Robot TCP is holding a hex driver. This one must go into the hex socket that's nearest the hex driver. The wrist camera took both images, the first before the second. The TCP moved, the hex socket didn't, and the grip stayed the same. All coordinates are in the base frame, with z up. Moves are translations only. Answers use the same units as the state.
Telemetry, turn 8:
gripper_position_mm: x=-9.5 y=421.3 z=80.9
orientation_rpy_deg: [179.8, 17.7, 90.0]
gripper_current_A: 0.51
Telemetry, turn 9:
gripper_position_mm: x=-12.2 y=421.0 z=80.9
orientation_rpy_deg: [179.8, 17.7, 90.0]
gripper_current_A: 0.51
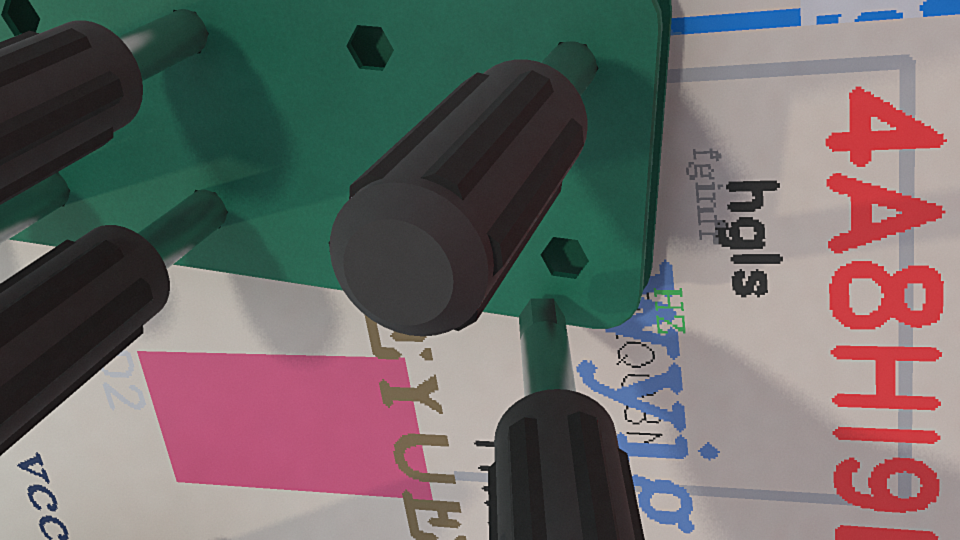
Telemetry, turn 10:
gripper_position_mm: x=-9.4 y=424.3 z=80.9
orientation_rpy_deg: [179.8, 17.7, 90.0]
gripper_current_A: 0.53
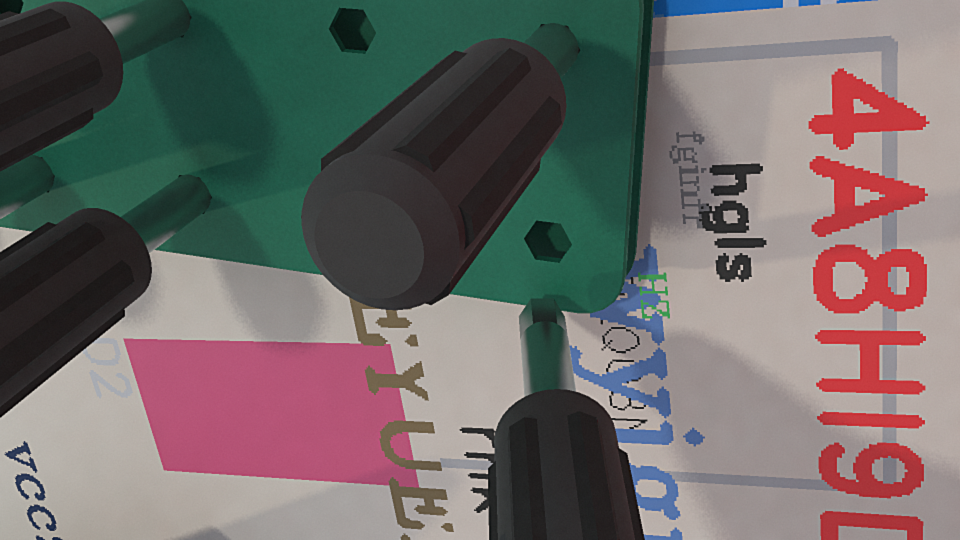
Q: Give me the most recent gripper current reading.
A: 0.53 A

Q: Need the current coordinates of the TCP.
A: x=-9.4 y=424.3 z=80.9

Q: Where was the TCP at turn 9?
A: x=-12.2 y=421.0 z=80.9
